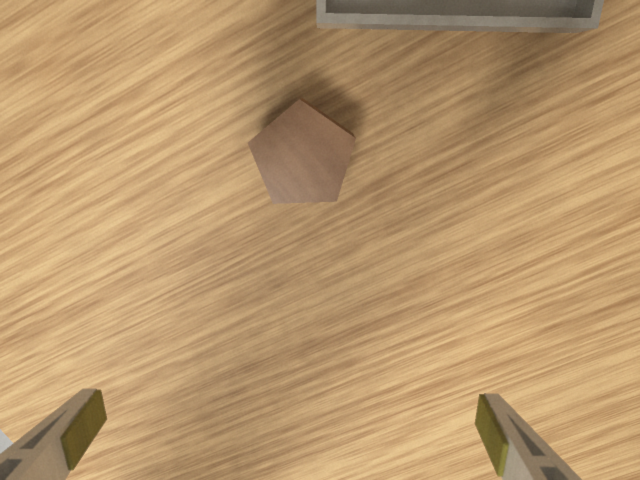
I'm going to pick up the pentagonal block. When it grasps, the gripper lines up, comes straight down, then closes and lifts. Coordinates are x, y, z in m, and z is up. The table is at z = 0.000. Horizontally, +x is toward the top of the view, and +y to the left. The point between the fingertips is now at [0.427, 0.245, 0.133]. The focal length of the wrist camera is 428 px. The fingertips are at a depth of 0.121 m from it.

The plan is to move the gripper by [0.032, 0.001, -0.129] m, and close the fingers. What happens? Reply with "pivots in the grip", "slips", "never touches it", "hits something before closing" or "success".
success
